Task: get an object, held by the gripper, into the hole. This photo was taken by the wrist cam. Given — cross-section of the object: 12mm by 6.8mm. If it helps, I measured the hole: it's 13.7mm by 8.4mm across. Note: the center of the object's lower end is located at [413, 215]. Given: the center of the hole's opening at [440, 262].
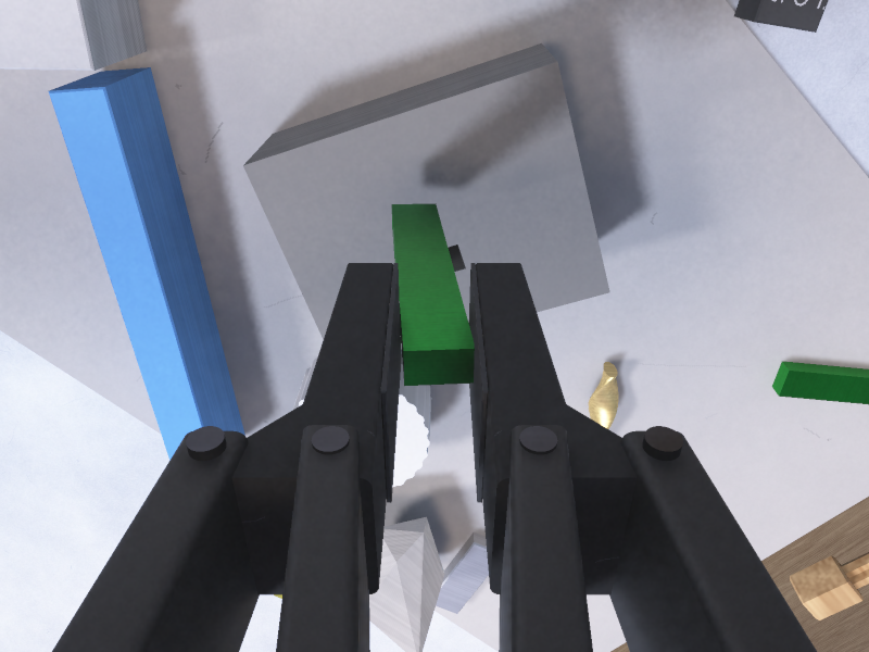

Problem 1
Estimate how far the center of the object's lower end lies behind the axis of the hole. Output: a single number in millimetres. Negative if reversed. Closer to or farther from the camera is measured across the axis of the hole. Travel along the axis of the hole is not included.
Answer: -20.1
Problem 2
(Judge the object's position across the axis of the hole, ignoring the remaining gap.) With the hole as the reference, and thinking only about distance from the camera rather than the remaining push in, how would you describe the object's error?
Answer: Closer to the camera than the target
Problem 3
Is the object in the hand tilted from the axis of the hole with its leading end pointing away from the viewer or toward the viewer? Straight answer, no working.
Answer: away
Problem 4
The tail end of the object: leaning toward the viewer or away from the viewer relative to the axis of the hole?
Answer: toward
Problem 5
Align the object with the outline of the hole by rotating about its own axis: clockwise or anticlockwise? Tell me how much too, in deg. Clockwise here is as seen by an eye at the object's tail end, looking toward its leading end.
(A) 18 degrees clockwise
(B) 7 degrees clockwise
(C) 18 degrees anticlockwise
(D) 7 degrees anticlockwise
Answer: C
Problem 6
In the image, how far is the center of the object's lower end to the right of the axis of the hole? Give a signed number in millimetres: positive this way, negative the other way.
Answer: -8.7
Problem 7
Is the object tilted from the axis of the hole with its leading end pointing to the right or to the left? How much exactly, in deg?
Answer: left, 6 degrees
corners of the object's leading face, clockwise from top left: [391, 204], [435, 203], [435, 227], [392, 228]
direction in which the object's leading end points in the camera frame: [-0.08, -0.45, 0.89]
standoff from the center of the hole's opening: 15.6 mm
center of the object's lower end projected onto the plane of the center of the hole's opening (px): [416, 197]
